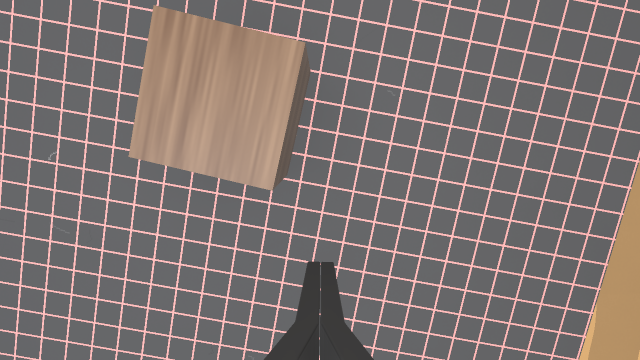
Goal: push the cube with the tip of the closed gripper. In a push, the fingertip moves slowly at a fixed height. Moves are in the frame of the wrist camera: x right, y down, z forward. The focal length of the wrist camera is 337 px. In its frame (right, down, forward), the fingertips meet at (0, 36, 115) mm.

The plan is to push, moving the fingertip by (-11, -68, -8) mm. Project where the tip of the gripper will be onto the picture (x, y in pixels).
(286, 78)

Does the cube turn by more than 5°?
Yes.
